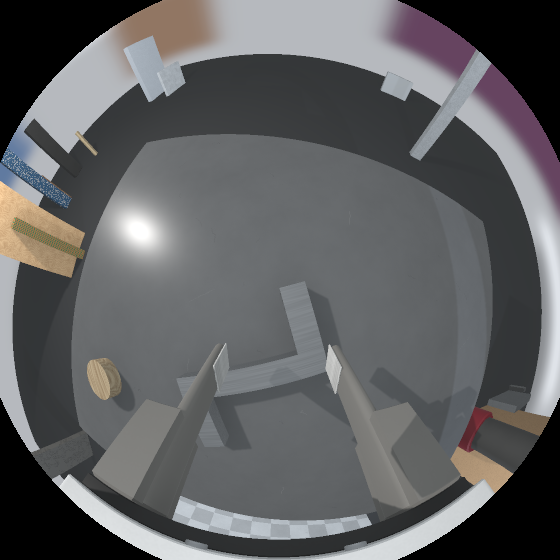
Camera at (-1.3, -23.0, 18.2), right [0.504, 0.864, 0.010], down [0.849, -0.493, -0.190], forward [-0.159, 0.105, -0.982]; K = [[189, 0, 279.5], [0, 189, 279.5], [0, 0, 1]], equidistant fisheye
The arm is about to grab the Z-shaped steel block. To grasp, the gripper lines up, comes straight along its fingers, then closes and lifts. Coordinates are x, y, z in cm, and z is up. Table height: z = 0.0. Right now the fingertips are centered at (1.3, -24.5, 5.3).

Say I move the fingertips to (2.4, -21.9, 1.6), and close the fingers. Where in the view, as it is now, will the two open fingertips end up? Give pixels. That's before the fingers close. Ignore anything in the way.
(269, 345) and (346, 343)

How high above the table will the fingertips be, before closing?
1.6 cm

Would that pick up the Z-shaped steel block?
No
